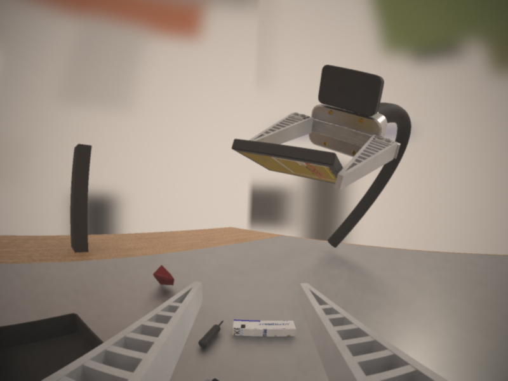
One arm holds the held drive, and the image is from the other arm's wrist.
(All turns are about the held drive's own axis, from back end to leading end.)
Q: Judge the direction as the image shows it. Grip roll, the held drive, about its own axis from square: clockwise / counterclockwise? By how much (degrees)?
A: Counterclockwise, 8°
